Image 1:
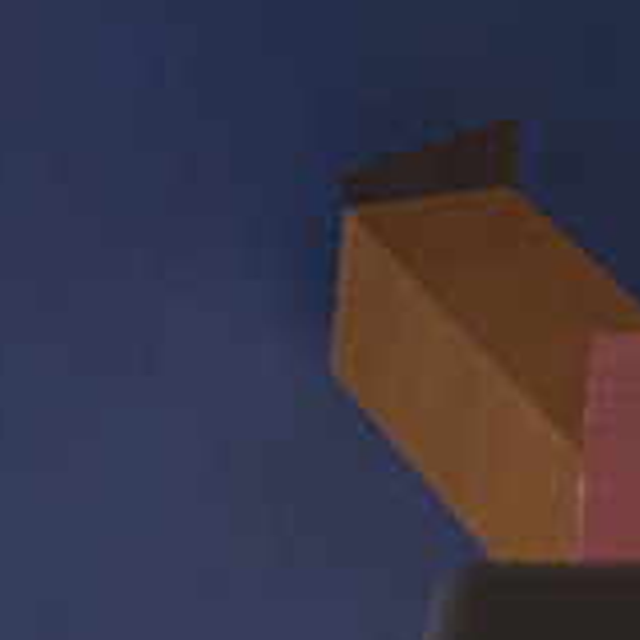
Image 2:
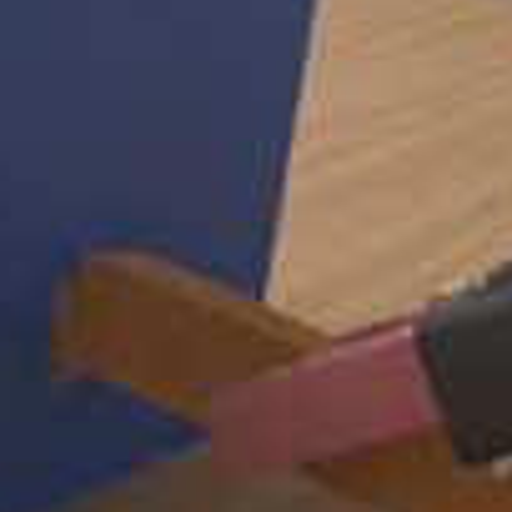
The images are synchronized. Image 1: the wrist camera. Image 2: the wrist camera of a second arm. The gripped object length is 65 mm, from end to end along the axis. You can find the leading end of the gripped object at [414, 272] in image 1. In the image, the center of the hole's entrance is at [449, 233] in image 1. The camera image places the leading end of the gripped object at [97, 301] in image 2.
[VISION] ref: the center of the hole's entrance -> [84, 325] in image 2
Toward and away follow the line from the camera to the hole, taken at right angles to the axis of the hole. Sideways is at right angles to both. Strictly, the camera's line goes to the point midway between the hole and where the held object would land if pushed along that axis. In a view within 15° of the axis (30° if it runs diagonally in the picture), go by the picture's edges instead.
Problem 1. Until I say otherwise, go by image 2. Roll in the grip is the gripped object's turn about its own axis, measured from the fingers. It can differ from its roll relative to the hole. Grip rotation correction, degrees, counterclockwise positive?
+13°
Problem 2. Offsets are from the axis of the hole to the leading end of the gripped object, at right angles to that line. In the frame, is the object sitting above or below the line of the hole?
Above
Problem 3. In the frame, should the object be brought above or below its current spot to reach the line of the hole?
Below
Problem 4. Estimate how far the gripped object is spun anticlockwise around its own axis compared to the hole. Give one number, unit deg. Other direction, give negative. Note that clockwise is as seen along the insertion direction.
-12
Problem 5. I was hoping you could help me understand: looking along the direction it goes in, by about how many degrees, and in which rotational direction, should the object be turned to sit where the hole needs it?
12° counterclockwise
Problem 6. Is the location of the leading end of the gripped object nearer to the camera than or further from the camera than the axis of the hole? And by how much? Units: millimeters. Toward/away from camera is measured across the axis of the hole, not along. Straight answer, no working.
nearer, 2.2 mm
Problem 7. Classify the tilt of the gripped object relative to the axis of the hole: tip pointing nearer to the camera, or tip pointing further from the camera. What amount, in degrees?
further, 2 degrees
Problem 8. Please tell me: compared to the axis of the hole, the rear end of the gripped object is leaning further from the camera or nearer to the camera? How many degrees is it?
nearer, 2 degrees
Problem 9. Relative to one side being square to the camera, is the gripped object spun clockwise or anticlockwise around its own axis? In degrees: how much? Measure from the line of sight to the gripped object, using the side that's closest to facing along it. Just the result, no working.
anticlockwise, 14 degrees
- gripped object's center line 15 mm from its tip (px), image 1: [540, 402]
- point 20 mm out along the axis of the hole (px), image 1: [616, 391]
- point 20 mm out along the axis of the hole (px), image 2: [231, 385]
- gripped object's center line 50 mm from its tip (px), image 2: [477, 478]
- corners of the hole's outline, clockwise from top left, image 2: [54, 282], [128, 257], [113, 366], [40, 395]
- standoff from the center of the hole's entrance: 1.7 mm
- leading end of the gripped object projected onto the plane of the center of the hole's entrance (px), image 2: [84, 296]
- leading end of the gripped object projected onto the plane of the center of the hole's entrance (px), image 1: [401, 259]
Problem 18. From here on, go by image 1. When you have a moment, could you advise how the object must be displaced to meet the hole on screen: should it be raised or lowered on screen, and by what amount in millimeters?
Raised, 3.5 mm
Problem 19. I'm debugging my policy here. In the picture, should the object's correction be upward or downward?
Upward
